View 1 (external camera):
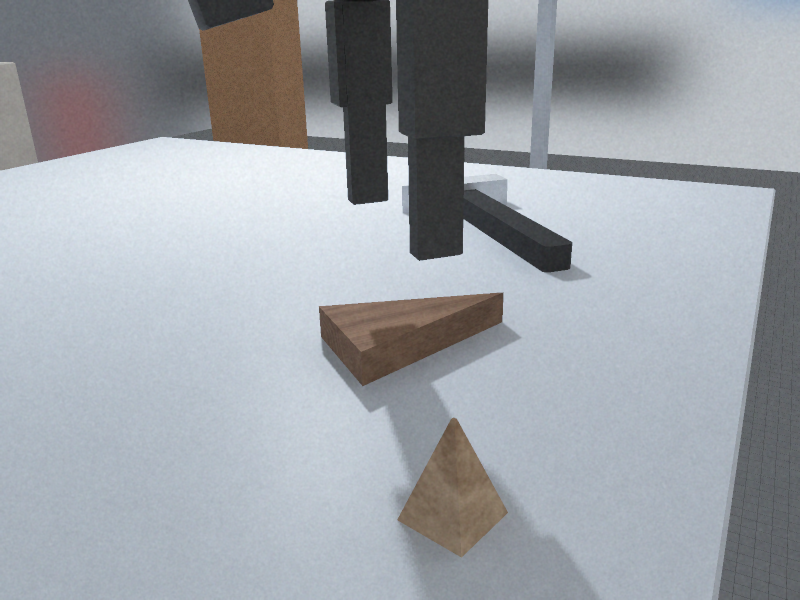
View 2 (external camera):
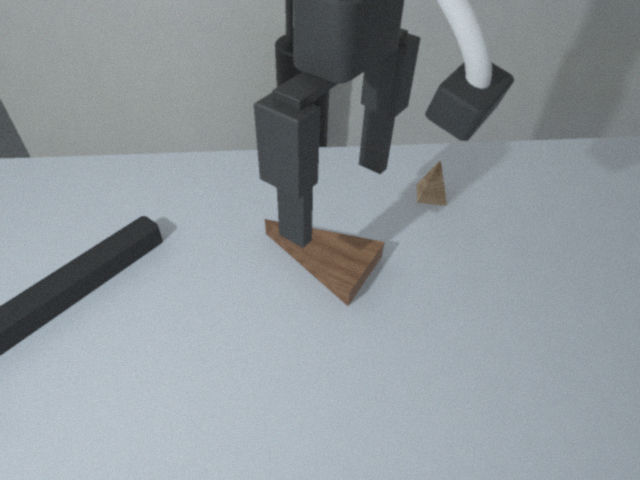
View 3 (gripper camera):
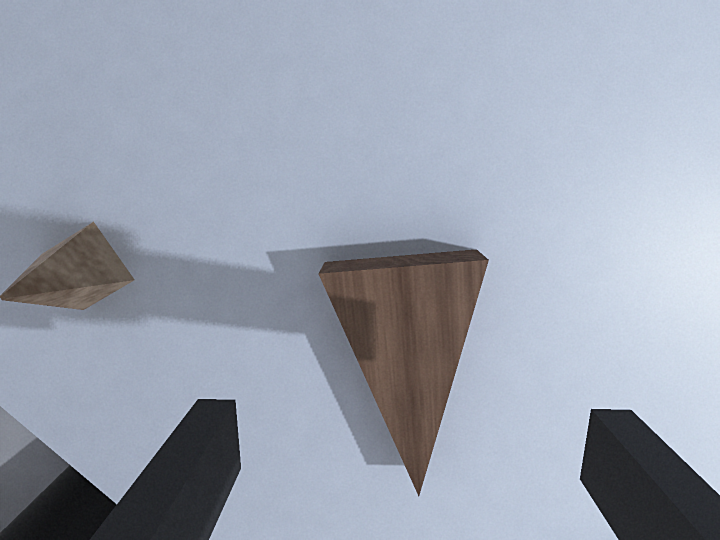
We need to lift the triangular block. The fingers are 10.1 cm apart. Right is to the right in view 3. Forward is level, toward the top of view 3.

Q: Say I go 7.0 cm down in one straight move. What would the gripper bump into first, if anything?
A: Nothing
